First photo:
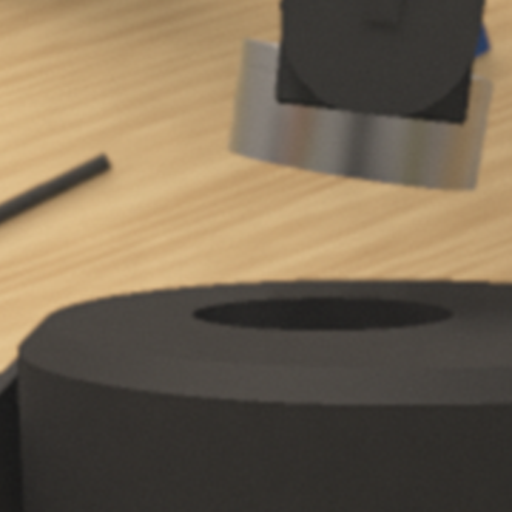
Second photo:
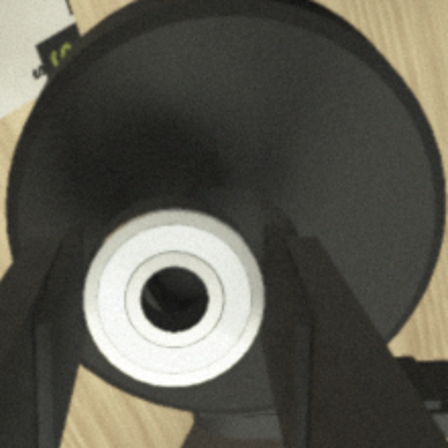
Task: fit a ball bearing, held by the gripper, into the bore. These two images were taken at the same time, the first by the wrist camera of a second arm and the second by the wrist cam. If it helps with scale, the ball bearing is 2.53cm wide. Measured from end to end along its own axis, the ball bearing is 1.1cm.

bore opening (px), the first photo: (323, 312)
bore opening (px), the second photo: (222, 262)
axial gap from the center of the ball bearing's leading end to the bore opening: 13.6 mm
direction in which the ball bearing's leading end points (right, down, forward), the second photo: [-0.04, -0.23, 0.97]
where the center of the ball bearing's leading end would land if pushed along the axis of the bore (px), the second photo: (172, 247)

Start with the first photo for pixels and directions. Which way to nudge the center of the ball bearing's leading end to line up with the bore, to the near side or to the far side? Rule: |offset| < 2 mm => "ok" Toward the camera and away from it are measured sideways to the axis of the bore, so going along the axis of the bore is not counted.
near side

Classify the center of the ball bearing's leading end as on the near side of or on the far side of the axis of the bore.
far side
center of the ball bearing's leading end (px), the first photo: (352, 168)
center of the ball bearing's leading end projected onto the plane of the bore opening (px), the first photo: (351, 303)
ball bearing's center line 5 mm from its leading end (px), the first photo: (359, 119)

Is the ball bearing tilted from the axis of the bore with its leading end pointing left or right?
left
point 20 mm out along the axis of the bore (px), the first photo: (323, 104)
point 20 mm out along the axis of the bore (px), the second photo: (228, 315)
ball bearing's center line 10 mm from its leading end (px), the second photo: (174, 298)

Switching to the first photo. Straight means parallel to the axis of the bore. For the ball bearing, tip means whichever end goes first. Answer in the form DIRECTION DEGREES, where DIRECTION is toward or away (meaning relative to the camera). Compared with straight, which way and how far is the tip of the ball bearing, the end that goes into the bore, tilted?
away 2

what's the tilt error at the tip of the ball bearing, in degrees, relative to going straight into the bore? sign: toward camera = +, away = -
-2°
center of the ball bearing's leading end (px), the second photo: (172, 280)
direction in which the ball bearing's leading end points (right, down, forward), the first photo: [-0.16, 0.96, 0.22]
